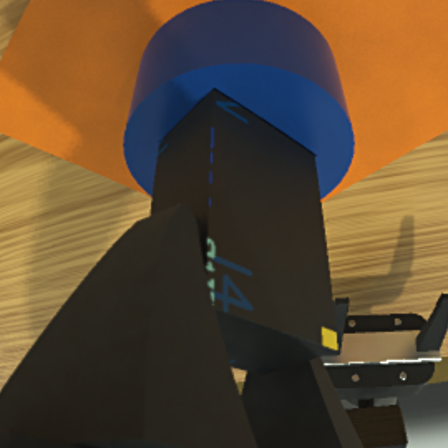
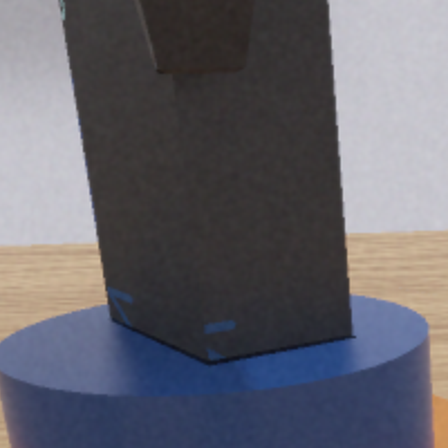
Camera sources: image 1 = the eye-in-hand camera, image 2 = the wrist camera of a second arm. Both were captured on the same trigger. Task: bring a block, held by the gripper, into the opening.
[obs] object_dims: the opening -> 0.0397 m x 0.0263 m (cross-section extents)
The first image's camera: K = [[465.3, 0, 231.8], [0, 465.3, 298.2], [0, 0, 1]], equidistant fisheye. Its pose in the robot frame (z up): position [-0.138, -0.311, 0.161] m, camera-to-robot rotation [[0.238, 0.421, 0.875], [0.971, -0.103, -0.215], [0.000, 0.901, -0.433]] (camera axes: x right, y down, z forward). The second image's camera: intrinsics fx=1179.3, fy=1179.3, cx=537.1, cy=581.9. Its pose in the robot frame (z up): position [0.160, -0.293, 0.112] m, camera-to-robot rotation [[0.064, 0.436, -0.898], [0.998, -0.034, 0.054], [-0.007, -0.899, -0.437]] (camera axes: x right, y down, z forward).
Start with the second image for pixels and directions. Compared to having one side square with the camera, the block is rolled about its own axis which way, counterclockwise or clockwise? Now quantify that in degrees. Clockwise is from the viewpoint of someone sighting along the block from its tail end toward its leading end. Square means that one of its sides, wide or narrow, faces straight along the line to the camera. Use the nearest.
25° counterclockwise
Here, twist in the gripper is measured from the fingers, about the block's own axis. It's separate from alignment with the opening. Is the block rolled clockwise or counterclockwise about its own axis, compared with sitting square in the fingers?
counterclockwise
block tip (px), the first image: [238, 147]
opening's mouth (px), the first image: [239, 147]
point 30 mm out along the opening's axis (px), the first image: [240, 231]
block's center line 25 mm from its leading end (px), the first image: [239, 215]
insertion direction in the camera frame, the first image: [0.00, -0.90, 0.43]
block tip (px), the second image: [227, 325]
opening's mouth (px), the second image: [228, 328]
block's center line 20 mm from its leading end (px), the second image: [213, 202]
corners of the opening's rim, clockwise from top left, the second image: [107, 319], [244, 297], [357, 337], [208, 366]
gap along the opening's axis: 0 mm
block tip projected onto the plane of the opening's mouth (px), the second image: [228, 327]
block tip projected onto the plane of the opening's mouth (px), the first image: [238, 147]
